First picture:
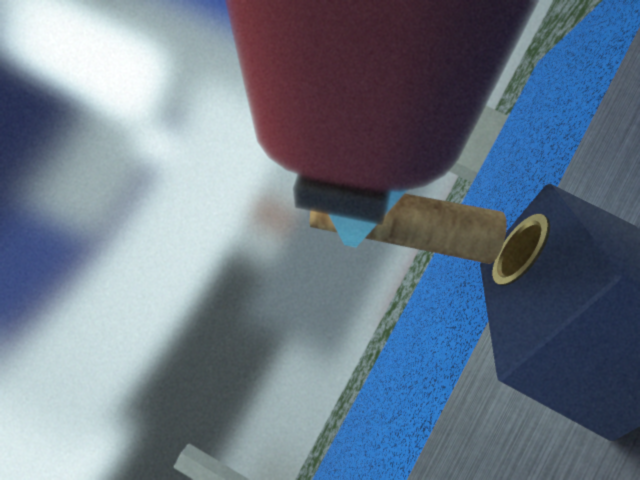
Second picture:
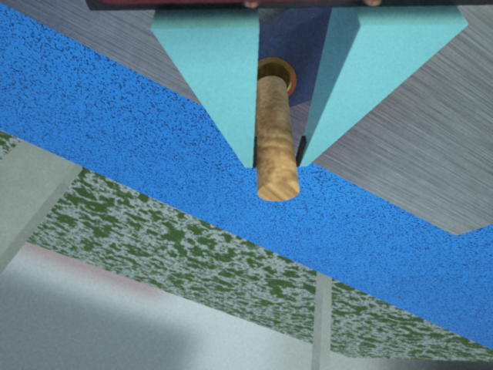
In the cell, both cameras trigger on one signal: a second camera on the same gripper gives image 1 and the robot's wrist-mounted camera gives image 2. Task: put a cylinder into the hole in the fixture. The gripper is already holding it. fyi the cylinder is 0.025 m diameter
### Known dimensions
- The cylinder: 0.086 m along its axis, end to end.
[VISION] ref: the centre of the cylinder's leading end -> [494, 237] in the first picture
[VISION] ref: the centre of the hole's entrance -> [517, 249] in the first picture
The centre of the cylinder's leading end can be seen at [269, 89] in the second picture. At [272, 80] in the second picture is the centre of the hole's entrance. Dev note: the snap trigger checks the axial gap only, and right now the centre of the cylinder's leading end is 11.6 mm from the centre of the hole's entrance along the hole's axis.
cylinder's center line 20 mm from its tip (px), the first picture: [450, 229]
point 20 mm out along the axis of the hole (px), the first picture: [478, 228]
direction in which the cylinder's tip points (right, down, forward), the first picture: [0.97, 0.20, -0.11]
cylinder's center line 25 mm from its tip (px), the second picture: [271, 115]
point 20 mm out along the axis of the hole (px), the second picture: [268, 95]
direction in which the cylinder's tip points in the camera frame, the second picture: [-0.02, -0.88, 0.47]
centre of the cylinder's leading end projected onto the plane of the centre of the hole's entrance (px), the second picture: [272, 81]
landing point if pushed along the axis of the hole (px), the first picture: [517, 249]

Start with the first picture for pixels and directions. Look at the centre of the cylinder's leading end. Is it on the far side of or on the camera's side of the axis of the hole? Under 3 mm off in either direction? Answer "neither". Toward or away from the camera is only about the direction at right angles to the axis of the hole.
neither

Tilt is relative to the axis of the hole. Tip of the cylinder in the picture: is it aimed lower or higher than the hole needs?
higher
